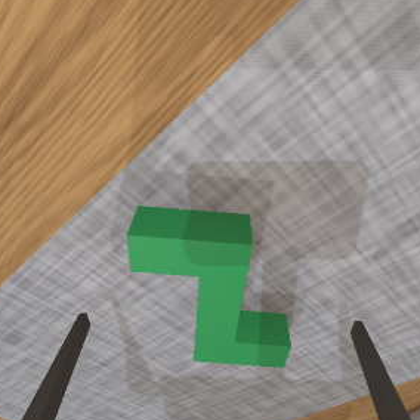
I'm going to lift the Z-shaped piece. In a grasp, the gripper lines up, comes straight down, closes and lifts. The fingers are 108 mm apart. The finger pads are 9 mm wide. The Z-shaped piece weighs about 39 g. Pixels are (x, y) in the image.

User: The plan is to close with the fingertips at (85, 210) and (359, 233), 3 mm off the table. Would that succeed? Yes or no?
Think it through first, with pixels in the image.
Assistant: Way in: clear.
The fingers overlap it by 15 mm from their tips.
Width at the pads: 44 mm
Once gripped, the pads press on it head-on.
Weight: about 39 g
Center of mass: (218, 295), 39 mm horizontally from the middle of where it's gripped
The pads can hold that.
Answer: Yes
